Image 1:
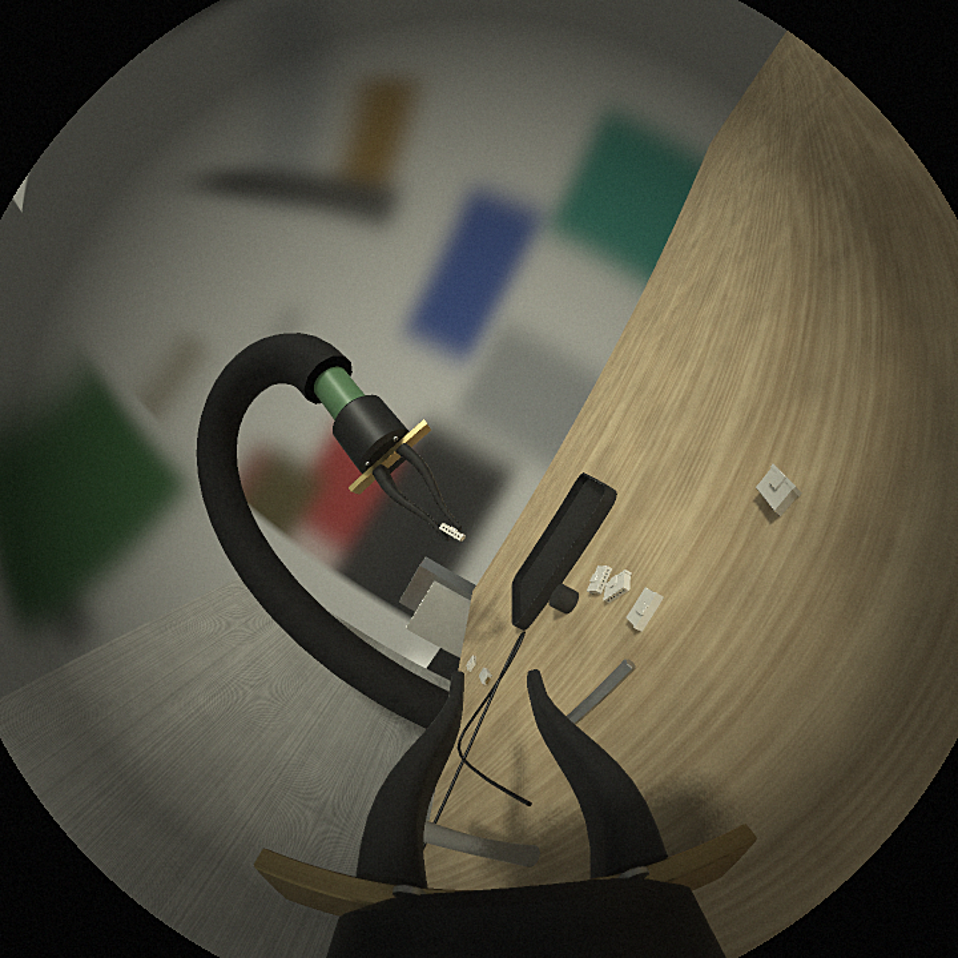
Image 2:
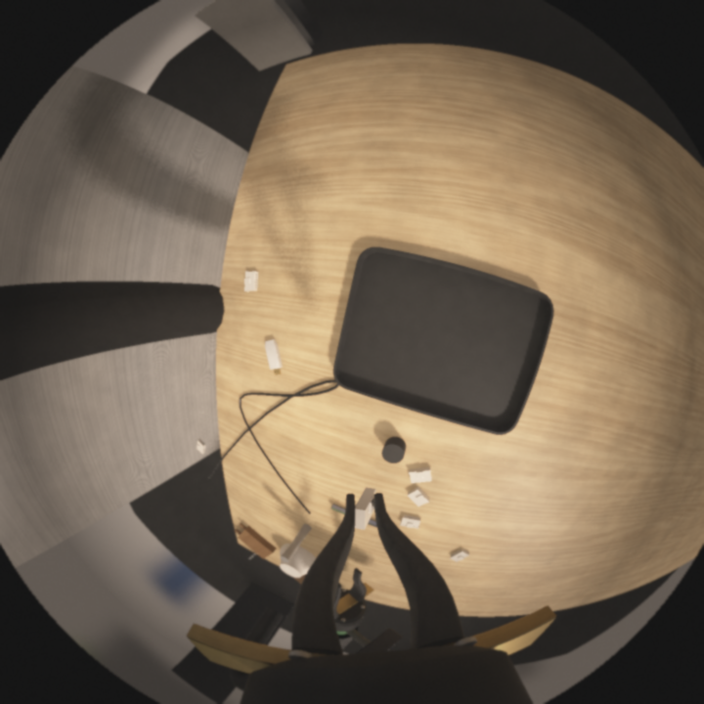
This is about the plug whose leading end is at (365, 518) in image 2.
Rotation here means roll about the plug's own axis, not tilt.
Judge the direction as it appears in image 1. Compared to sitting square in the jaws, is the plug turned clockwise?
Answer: No
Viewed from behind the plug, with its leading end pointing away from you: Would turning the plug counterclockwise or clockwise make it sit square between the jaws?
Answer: Counterclockwise
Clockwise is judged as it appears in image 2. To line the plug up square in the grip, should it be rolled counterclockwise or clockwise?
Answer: Counterclockwise
